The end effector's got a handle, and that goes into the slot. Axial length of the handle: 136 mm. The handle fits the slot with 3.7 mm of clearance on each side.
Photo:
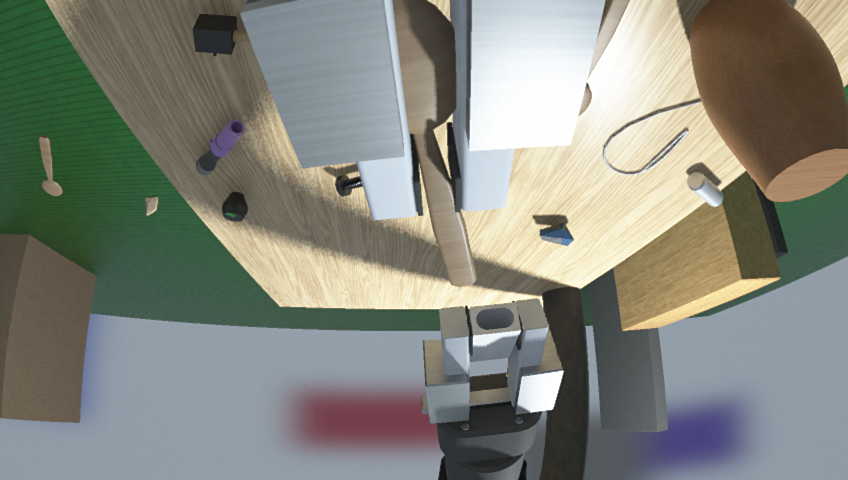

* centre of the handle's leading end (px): [464, 284]
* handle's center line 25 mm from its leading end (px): [457, 257]
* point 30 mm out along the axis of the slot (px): [501, 293]
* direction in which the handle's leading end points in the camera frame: [0.19, 0.51, 0.84]
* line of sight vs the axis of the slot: 22°
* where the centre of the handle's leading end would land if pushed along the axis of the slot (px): [462, 307]
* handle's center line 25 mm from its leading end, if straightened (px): [465, 256]
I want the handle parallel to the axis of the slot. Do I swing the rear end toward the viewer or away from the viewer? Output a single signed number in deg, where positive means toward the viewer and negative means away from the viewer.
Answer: -2
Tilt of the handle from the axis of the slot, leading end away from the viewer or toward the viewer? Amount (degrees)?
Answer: 2° away
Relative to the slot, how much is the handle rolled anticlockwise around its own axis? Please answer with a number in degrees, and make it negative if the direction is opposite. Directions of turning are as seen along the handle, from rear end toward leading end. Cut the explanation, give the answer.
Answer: 0
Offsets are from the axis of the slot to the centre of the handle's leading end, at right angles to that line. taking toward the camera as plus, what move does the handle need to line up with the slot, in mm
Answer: +3.2 mm
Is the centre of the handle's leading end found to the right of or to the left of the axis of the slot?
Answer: left
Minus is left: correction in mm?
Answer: 17.0 mm
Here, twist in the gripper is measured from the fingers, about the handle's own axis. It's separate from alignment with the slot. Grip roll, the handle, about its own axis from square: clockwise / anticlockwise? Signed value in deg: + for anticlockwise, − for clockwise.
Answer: 0
